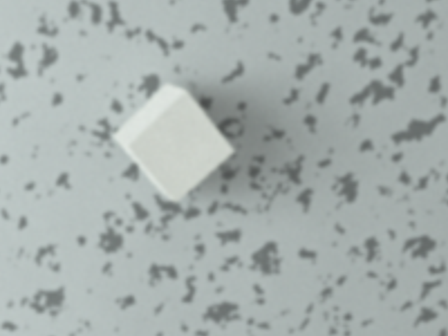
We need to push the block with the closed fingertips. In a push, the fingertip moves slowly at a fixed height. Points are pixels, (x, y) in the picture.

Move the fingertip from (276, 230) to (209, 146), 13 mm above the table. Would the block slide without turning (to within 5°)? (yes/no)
no
